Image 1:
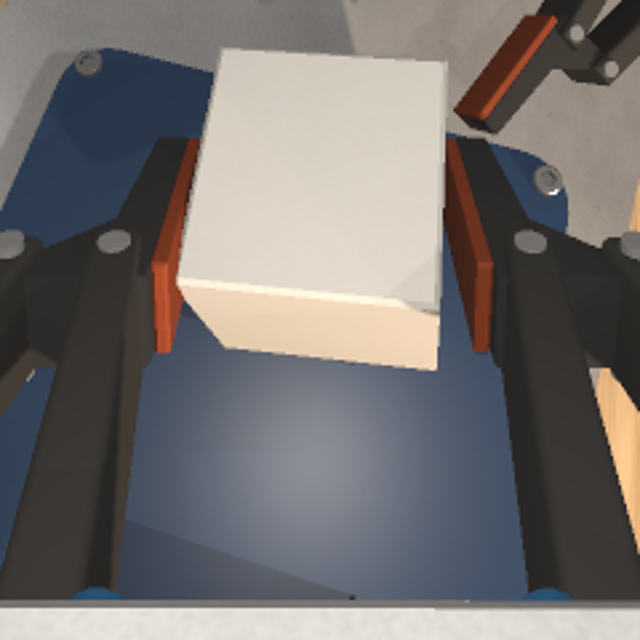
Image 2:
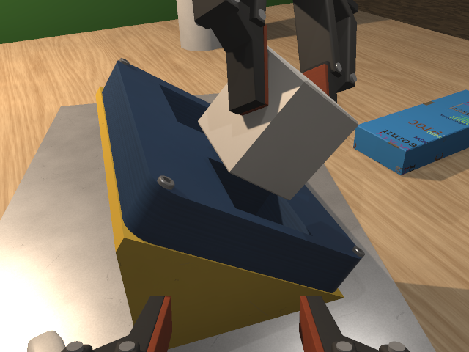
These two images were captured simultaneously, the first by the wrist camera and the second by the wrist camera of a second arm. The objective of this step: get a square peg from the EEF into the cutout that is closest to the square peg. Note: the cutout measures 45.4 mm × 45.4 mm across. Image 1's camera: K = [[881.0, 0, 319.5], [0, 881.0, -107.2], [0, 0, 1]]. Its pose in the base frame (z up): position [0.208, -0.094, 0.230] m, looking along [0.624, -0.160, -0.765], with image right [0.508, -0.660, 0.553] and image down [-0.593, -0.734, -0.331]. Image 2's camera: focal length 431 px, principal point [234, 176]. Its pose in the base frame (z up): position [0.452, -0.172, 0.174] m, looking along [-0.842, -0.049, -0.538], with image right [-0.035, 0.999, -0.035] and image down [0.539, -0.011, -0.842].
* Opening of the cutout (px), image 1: [275, 222]
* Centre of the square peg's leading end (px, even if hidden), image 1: [339, 249]
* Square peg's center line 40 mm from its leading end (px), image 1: [322, 178]
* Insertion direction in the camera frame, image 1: [0.00, 0.55, 0.83]
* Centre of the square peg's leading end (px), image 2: [242, 161]
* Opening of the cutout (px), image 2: [258, 195]
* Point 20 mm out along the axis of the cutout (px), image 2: [281, 161]
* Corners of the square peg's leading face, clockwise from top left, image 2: [198, 124], [253, 153], [287, 199], [229, 172]
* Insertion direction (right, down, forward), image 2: [-0.52, 0.80, 0.30]
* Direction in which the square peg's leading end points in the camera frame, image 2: [-0.61, 0.73, 0.29]
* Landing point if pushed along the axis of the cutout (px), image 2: [230, 180]
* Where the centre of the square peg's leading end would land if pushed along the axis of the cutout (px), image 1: [339, 261]

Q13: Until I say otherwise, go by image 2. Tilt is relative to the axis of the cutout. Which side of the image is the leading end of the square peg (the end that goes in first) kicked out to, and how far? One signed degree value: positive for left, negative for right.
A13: 7°

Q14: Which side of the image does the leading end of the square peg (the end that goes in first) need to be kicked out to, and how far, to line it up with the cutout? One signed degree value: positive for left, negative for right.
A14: -7°

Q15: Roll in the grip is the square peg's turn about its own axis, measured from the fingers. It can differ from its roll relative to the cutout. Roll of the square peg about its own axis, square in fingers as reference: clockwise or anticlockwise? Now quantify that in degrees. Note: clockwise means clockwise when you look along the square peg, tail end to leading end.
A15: Clockwise, 7°

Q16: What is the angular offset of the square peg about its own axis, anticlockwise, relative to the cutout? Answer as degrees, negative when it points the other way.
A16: 8

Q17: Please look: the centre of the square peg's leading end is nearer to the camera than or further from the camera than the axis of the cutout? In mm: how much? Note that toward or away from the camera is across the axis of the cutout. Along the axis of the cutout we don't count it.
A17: Nearer, 5.1 mm

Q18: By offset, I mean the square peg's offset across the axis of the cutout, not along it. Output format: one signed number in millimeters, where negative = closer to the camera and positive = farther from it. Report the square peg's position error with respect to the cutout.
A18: -5.1

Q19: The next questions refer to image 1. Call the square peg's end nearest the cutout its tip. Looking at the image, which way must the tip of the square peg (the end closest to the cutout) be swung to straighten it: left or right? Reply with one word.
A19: left

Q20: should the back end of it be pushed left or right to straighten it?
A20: right
